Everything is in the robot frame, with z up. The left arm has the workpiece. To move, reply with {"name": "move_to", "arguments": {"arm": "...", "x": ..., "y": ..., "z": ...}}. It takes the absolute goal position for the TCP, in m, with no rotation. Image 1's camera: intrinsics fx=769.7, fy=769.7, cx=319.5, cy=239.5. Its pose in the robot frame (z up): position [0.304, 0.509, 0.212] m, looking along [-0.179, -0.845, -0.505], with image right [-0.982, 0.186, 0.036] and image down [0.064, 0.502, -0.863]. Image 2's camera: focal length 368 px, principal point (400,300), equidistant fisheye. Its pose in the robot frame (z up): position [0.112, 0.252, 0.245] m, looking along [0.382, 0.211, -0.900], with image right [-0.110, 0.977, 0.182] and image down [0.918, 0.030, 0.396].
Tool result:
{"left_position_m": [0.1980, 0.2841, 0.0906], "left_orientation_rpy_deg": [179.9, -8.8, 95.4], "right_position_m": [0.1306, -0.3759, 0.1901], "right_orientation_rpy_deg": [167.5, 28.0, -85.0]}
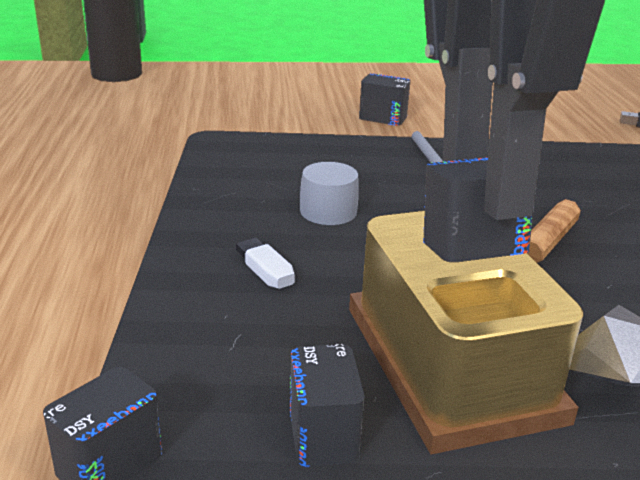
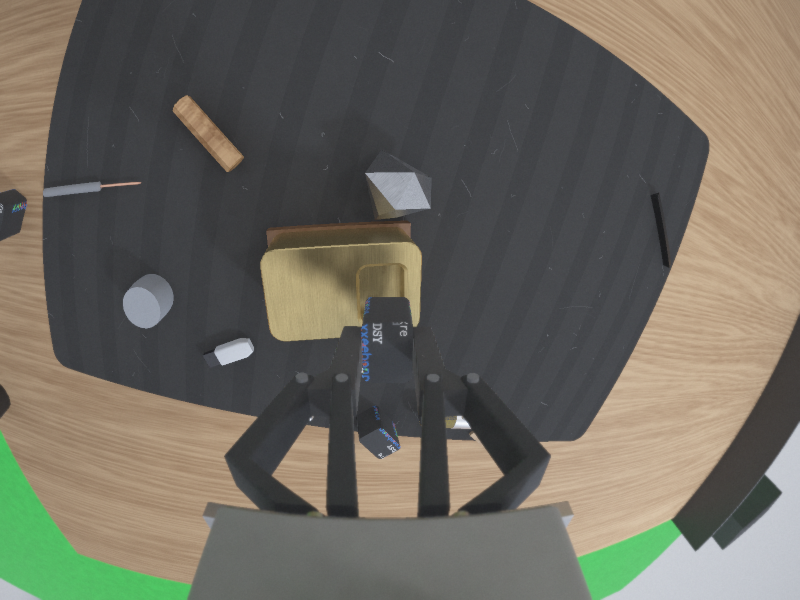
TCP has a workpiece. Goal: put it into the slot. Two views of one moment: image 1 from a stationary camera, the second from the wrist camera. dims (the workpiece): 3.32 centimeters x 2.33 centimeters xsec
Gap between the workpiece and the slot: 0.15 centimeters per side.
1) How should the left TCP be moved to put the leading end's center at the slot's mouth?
{"name": "move_to", "arguments": {"arm": "left", "x": 0.1906, "y": 0.2840, "z": 0.0684}}
